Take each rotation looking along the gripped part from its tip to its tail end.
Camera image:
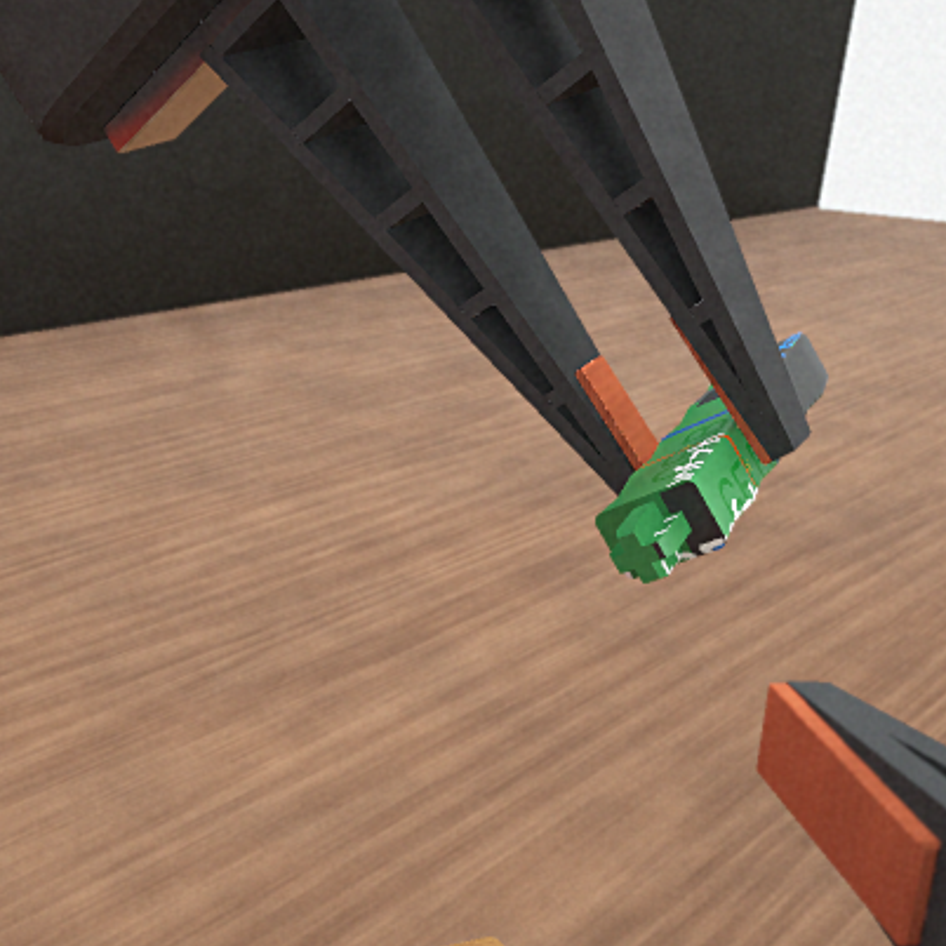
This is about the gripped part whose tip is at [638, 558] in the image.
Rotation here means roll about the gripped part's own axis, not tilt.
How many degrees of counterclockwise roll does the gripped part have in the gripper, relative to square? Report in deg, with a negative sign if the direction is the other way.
-5.1
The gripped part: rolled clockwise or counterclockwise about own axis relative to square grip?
Clockwise
